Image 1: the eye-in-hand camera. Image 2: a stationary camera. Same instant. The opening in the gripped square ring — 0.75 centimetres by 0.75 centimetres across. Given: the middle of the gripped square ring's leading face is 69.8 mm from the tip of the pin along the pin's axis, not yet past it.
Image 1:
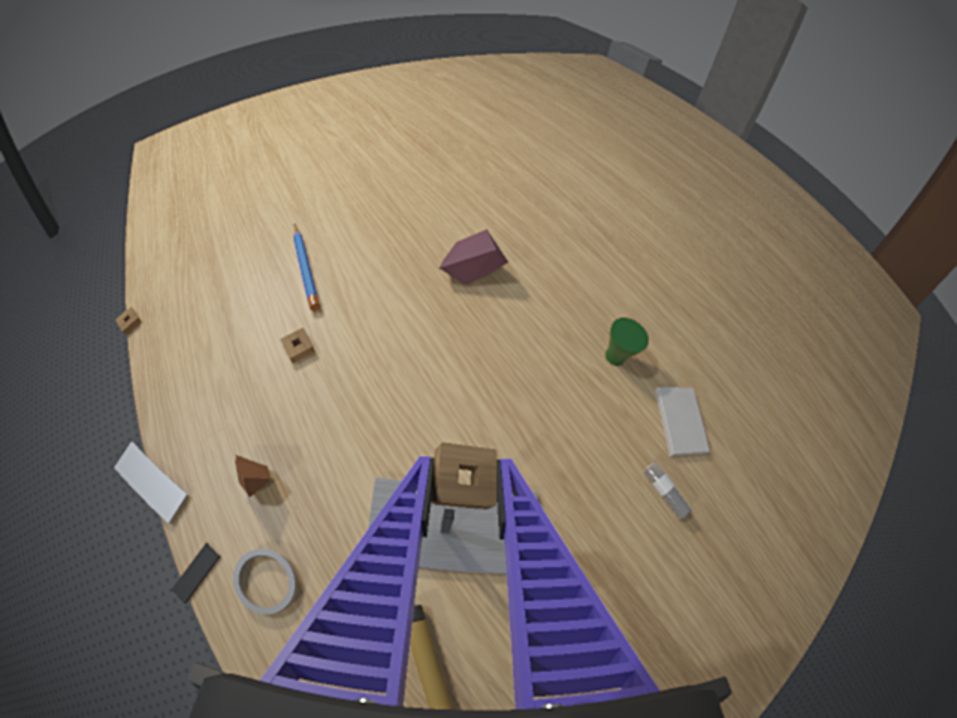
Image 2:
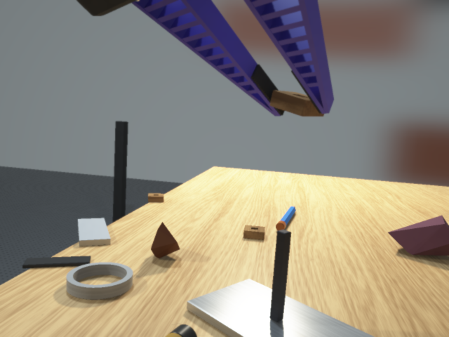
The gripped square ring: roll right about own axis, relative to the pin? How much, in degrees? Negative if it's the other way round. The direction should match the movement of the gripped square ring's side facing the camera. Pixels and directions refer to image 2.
2
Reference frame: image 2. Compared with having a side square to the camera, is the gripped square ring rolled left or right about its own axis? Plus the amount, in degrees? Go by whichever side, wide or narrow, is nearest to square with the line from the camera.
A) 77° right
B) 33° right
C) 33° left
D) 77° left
C
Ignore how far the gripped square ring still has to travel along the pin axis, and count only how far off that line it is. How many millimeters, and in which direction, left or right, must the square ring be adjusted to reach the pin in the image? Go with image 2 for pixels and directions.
0.9 mm, left
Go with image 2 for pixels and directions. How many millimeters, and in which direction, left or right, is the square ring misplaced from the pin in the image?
0.9 mm, right
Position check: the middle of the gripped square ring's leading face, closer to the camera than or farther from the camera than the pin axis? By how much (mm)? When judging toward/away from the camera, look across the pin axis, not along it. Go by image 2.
closer, 0.2 mm
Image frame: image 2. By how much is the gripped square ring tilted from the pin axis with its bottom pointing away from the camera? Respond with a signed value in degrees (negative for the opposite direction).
10
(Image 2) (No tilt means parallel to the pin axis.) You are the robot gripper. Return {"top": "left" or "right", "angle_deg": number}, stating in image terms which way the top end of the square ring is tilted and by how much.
{"top": "right", "angle_deg": 9}
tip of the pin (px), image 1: (449, 513)
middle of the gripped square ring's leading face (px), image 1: (461, 479)
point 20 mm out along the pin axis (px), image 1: (451, 506)
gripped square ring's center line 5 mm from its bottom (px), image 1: (465, 476)
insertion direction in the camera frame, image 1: [-0.11, 0.55, 0.83]
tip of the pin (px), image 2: (284, 231)
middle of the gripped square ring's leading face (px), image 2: (296, 111)
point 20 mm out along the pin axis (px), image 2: (287, 197)
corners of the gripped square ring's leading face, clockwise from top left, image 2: (268, 105), (292, 106), (324, 116), (301, 116)
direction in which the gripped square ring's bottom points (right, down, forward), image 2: [-0.20, 0.93, 0.32]
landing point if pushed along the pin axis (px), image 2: (285, 231)
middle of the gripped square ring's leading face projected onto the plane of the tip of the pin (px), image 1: (450, 513)
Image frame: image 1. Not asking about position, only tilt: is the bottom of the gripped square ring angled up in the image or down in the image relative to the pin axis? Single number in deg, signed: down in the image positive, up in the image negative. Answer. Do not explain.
-3
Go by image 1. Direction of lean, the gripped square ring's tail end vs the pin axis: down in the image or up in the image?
down
